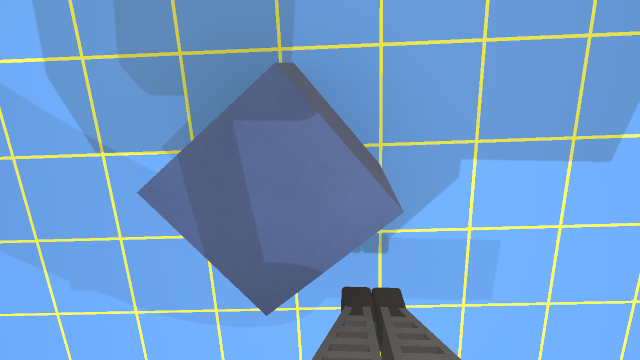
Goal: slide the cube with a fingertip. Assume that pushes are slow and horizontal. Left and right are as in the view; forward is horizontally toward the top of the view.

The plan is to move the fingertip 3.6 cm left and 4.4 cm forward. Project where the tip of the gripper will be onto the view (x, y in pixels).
(261, 180)

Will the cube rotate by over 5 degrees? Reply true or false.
true
